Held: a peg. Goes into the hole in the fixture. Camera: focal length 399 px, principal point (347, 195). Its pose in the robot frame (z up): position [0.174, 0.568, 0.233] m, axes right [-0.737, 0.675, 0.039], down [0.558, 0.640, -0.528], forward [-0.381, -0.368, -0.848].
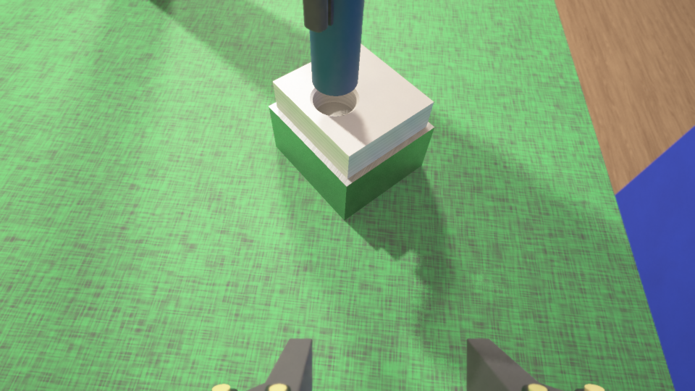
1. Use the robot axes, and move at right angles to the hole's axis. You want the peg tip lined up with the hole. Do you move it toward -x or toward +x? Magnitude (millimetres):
0 mm

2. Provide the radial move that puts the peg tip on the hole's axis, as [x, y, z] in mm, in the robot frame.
[0.0, 0.0, 0.0]

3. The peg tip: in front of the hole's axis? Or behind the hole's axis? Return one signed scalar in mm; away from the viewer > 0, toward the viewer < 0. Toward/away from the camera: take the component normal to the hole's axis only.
0

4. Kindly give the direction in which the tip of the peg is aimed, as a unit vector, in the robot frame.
[0.00, 0.00, -1.00]

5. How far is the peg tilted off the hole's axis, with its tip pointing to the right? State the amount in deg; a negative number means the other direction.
0

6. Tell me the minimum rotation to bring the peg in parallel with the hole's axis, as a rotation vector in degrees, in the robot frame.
[0, 0, 0]

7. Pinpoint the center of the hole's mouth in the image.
(334, 98)

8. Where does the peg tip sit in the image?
(334, 81)

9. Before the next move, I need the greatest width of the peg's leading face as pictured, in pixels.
41

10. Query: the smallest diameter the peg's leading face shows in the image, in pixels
29

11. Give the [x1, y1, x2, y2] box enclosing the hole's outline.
[312, 82, 356, 114]

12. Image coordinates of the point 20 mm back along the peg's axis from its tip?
(335, 51)

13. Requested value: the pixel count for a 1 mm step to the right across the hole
1.7

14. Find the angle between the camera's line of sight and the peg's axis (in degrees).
48

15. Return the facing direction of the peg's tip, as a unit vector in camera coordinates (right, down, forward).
[-0.04, 0.53, 0.85]

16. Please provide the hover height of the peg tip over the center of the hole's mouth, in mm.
13

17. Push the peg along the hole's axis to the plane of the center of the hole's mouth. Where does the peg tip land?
(334, 98)

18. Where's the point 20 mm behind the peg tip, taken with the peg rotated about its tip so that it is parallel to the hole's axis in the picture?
(335, 51)
